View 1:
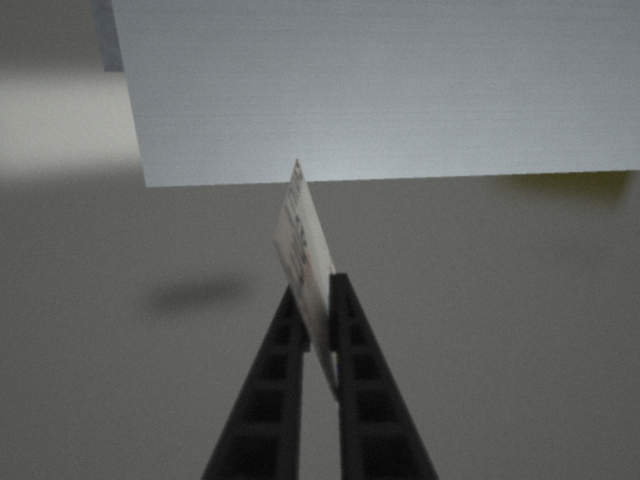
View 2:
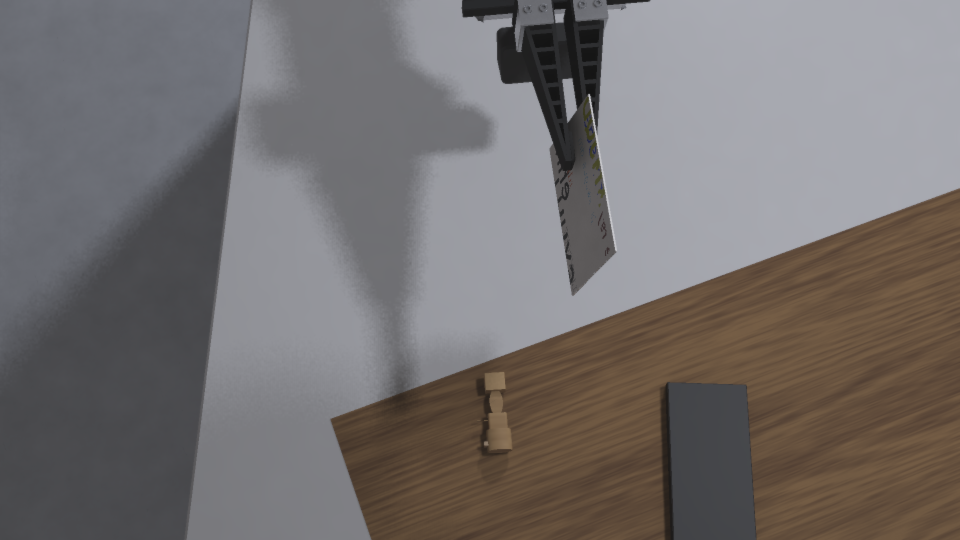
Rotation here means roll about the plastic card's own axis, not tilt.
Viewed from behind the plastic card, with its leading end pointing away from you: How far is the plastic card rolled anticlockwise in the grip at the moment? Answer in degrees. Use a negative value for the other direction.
+17

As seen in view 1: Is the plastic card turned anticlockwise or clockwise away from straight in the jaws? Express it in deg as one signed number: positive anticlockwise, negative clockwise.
+17

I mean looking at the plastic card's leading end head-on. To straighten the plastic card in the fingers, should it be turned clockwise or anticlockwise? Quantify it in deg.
Anticlockwise, 17 degrees

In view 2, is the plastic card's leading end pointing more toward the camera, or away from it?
Toward
